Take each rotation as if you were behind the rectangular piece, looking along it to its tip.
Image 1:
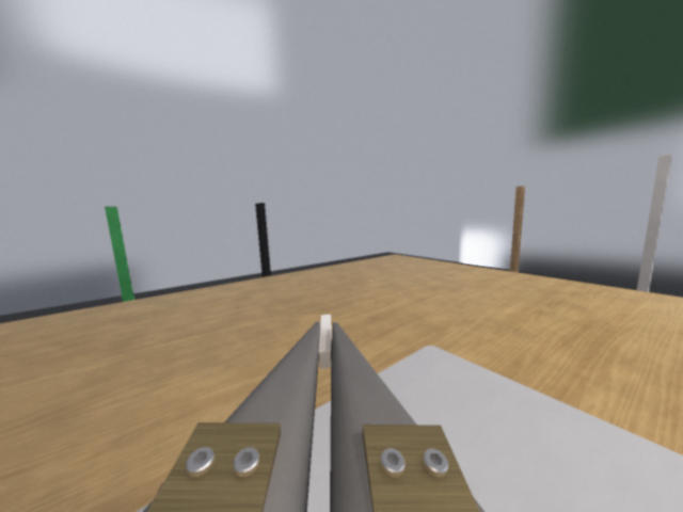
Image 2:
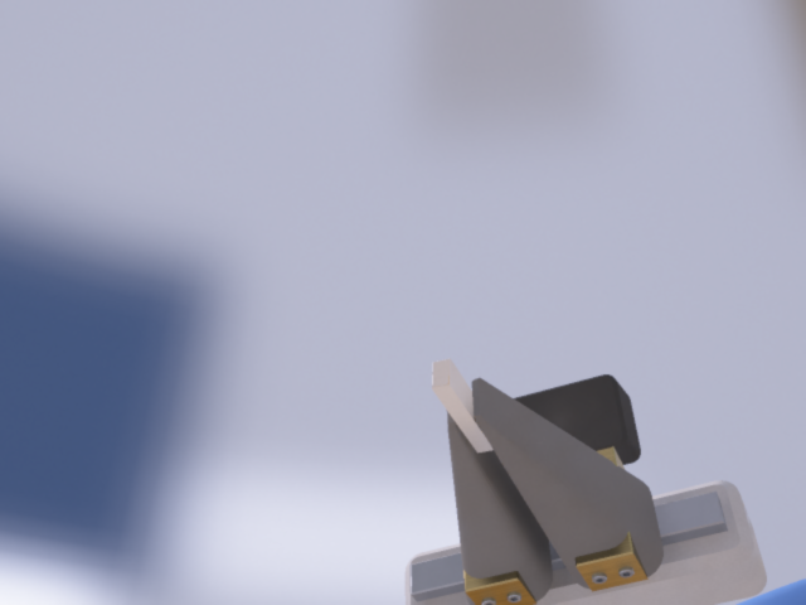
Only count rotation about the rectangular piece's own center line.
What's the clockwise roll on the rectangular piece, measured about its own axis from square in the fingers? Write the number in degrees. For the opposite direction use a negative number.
-5
